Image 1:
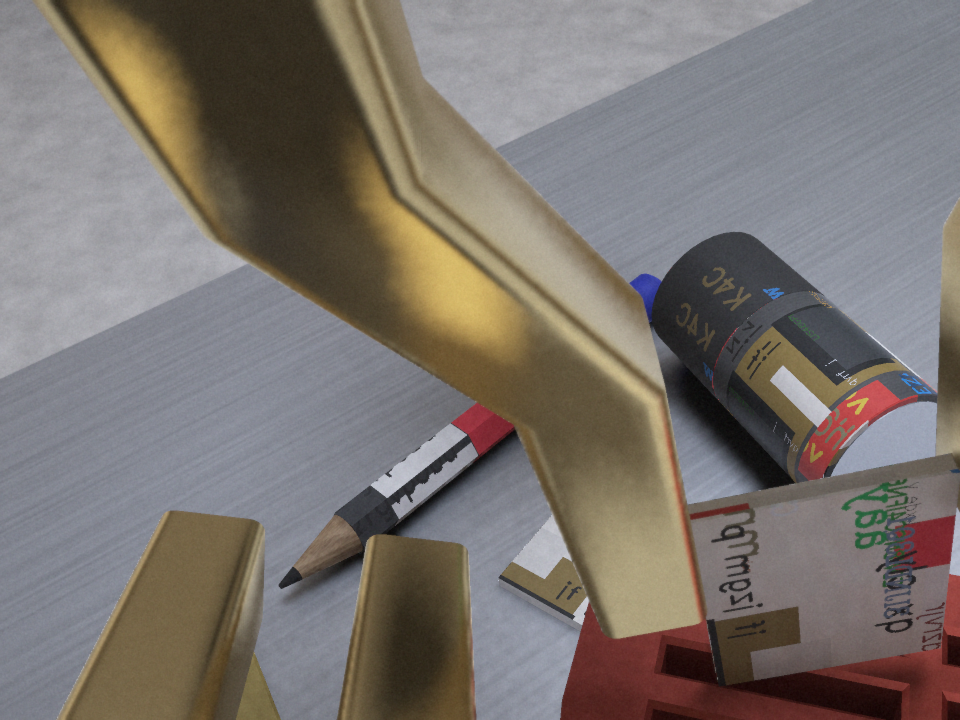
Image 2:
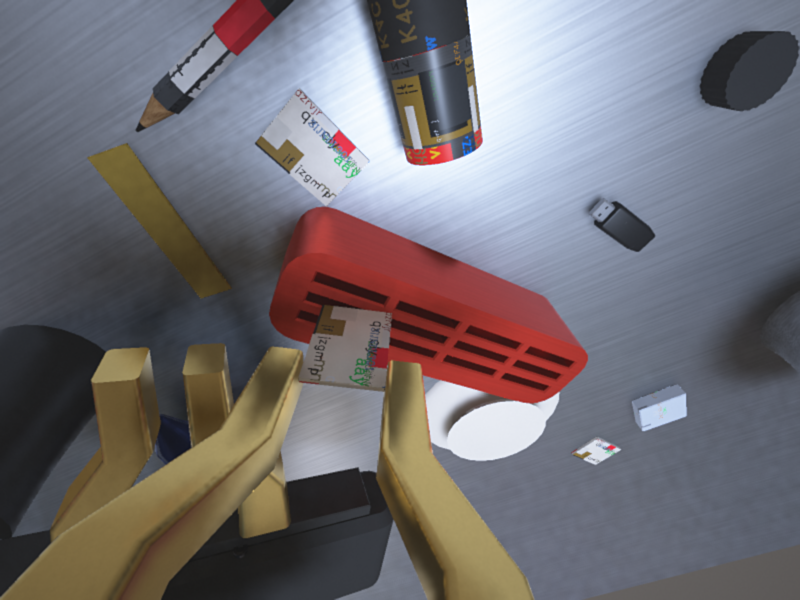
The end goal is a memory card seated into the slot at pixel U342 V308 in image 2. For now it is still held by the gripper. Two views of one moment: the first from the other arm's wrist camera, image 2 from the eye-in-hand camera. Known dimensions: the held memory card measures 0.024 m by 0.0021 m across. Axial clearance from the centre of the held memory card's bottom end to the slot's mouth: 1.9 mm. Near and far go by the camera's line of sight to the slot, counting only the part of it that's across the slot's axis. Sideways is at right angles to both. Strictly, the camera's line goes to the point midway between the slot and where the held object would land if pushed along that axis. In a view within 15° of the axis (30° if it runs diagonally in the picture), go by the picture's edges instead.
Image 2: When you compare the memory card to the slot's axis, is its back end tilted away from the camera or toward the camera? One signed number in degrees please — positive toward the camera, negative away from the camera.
-2.5
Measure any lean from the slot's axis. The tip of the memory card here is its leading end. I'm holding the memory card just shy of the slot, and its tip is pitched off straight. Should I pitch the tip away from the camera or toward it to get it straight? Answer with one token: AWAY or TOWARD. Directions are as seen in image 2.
AWAY
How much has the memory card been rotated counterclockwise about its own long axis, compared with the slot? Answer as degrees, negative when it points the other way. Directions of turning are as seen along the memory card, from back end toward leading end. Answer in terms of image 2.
20.1
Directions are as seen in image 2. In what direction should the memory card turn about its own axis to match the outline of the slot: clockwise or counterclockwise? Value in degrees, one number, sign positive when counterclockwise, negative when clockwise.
-20.1
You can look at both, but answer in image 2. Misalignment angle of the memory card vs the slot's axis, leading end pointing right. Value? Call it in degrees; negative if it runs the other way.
8.3
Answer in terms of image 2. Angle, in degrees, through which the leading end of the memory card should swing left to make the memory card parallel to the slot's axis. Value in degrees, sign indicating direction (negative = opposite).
8.3
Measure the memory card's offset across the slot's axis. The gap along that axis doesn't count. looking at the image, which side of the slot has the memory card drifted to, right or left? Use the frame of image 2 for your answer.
right
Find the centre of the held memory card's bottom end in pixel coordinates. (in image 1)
(825, 659)
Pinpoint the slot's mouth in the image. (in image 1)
(779, 678)
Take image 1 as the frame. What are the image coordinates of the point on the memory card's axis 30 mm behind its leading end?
(819, 500)
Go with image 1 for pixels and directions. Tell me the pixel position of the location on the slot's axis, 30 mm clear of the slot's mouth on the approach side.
(806, 505)
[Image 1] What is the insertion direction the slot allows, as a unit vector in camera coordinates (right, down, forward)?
[0.10, 0.73, 0.67]
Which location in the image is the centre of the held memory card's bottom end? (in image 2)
(357, 310)
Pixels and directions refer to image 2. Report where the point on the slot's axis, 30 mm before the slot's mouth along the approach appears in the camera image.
(340, 373)
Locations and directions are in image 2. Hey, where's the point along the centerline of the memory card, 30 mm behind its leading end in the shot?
(343, 379)
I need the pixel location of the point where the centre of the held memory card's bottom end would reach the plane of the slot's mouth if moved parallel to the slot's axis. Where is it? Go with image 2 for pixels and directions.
(357, 307)
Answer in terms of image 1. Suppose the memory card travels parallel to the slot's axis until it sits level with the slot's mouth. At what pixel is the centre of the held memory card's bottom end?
(823, 669)
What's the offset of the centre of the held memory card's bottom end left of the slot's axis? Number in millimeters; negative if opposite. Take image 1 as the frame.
-4.4
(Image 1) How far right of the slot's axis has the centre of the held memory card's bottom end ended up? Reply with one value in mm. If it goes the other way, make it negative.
4.4
